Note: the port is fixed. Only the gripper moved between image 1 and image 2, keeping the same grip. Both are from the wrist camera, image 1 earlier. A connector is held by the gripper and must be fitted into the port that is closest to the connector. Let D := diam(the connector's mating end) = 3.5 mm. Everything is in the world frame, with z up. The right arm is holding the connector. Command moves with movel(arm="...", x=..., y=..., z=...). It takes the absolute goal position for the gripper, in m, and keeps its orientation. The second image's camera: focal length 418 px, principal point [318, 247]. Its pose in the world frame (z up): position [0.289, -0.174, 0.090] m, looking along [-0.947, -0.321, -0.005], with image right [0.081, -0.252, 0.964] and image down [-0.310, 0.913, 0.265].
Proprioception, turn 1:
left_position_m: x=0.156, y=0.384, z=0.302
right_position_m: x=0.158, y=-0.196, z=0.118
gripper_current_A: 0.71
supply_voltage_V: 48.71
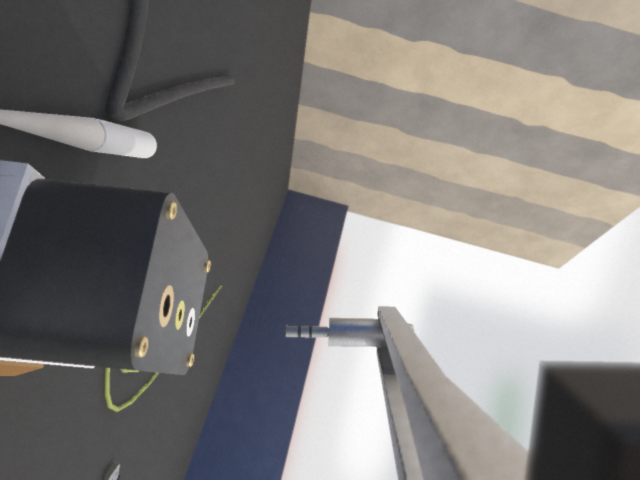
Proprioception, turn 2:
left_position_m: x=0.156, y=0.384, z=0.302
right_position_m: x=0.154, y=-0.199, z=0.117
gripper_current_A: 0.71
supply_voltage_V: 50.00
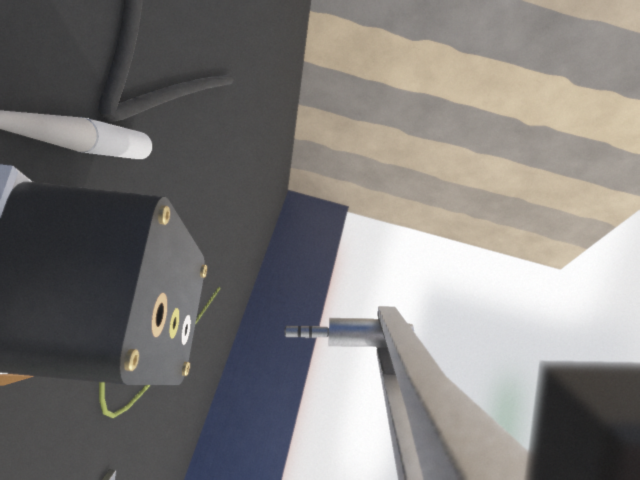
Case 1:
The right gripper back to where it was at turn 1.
movel(arm="right", x=0.158, y=-0.196, z=0.118)
